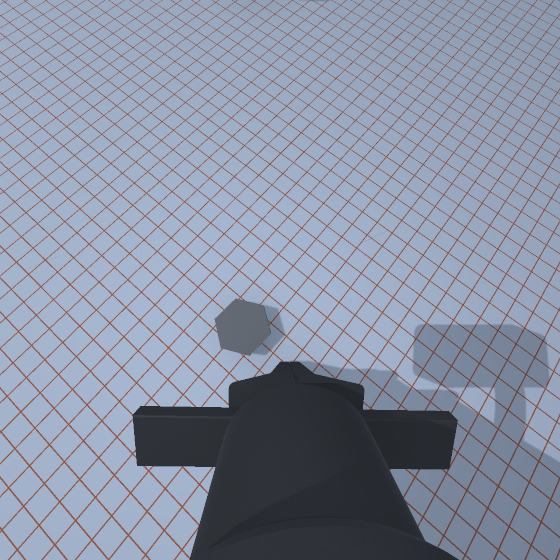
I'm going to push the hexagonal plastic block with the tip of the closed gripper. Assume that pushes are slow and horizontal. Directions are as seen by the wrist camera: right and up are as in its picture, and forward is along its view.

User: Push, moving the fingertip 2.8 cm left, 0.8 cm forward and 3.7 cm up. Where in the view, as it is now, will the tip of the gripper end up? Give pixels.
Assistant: [247, 313]

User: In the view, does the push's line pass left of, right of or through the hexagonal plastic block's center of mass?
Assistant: Right of it

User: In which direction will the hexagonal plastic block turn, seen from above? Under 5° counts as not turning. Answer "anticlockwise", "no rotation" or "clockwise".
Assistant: anticlockwise
